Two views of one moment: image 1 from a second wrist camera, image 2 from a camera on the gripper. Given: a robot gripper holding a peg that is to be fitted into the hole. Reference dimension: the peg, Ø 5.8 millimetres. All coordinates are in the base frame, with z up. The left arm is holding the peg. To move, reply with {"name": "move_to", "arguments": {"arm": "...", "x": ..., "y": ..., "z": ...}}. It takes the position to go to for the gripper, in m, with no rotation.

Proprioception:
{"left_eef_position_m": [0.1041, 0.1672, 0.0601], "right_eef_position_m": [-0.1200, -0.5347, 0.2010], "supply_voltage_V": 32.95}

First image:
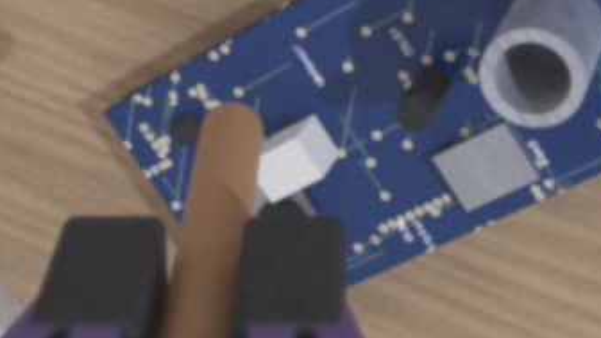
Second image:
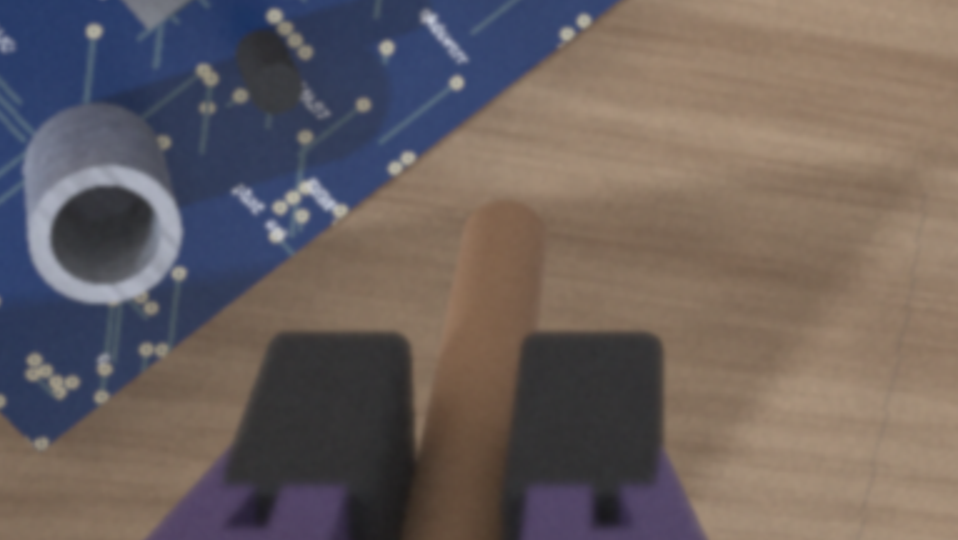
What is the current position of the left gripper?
[0.1041, 0.1672, 0.0601]
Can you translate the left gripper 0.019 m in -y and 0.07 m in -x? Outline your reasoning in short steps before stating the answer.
Now at [0.1041, 0.1672, 0.0601]
Move by [-0.0700, -0.0190, 0.0000]
x: 0.1041 - 0.0700 = 0.0341
y: 0.1672 - 0.0190 = 0.1482
z: 0.0601 + 0.0000 = 0.0601
=> {"name": "move_to", "arguments": {"arm": "left", "x": 0.0341, "y": 0.1482, "z": 0.0601}}
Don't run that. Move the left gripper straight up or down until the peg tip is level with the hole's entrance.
{"name": "move_to", "arguments": {"arm": "left", "x": 0.1041, "y": 0.1672, "z": 0.0454}}
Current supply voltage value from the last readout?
32.95 V
